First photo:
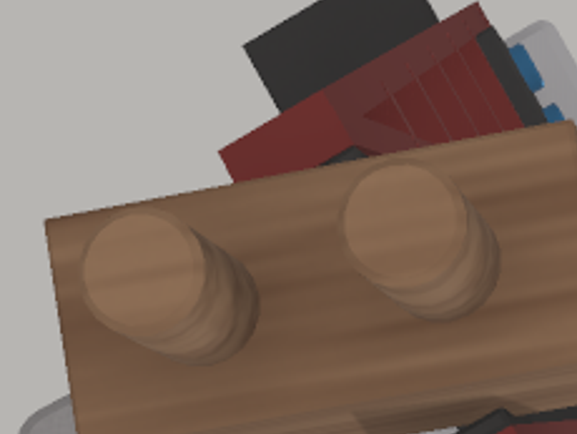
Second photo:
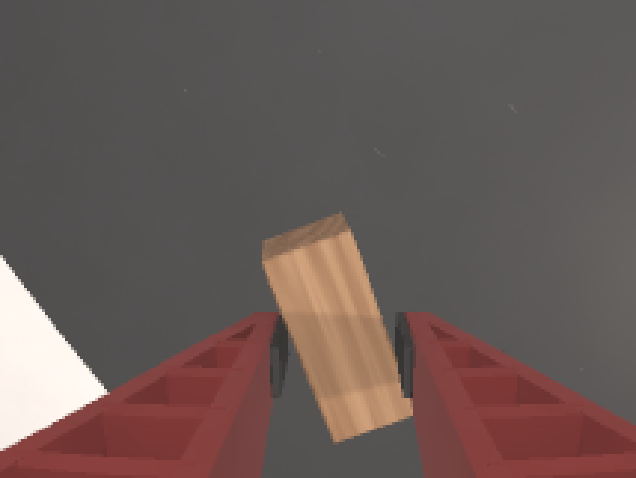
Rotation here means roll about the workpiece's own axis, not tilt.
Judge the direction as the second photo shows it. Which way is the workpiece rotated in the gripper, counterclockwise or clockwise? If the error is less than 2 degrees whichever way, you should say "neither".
counterclockwise
